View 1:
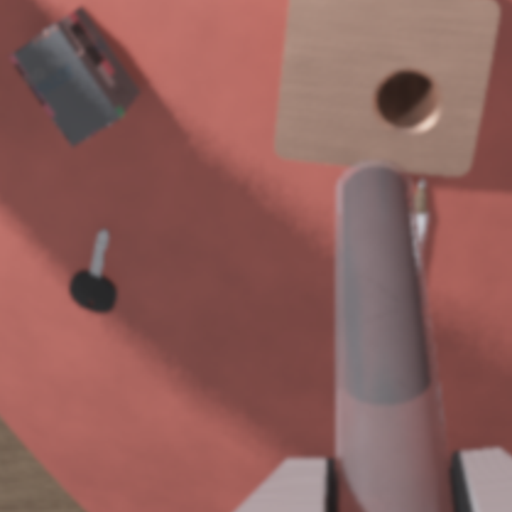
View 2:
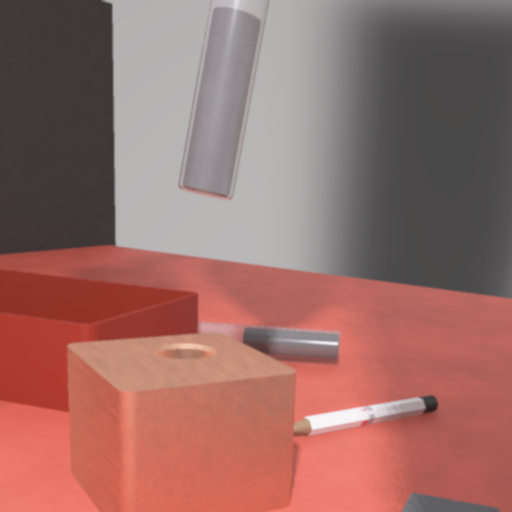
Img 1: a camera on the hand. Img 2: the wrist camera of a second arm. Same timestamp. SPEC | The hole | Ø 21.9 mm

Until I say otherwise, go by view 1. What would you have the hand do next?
Tilt the gripped part's back end 11° toward the camera, pivoting on its tip. Shift the gripped part 14.2 mm right and 3.1 mm away from the camera. Then push it straight in.
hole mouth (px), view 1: x=407, y=102
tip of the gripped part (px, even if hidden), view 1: x=374, y=186
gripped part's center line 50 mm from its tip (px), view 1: x=384, y=332
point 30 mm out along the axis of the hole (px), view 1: x=416, y=137
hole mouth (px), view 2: x=185, y=350
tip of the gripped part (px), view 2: x=205, y=194
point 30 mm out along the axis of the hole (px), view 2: x=186, y=276
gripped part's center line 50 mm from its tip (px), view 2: x=230, y=55
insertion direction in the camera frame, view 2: [-0.06, 0.97, 0.25]
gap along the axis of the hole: 62.6 mm
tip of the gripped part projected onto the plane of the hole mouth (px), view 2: x=202, y=359
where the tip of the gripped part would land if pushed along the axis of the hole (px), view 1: x=366, y=100
